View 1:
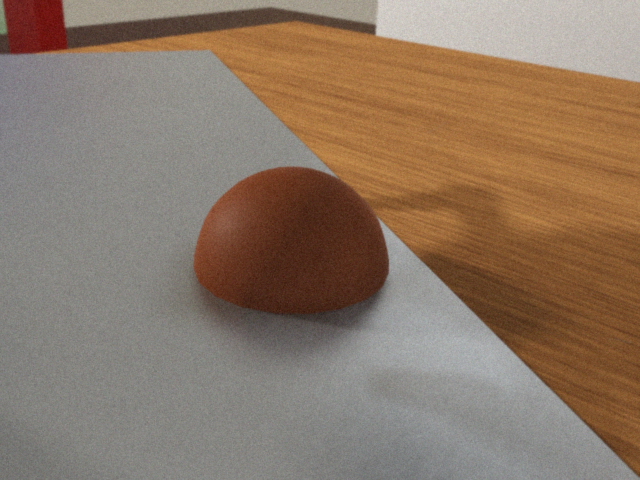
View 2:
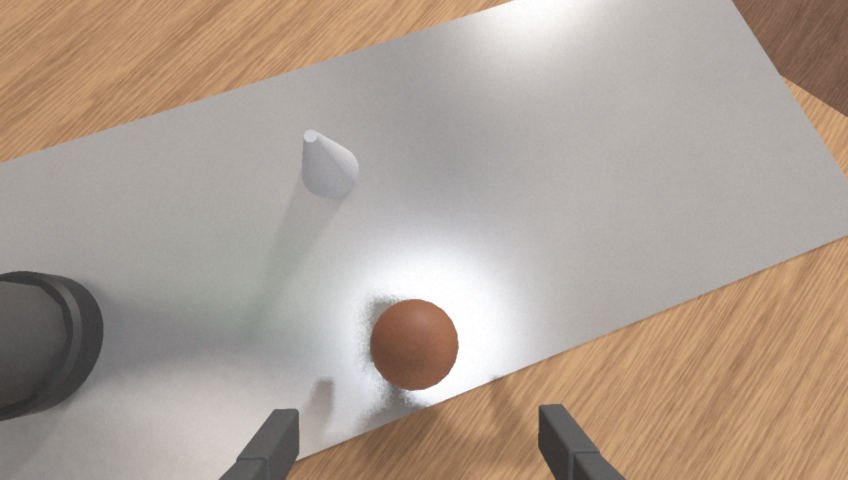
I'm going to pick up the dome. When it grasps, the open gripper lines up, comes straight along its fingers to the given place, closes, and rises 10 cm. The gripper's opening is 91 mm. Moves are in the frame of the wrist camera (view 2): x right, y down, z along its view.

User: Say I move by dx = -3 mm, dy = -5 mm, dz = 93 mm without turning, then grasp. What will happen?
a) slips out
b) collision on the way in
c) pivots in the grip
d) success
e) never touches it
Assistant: a
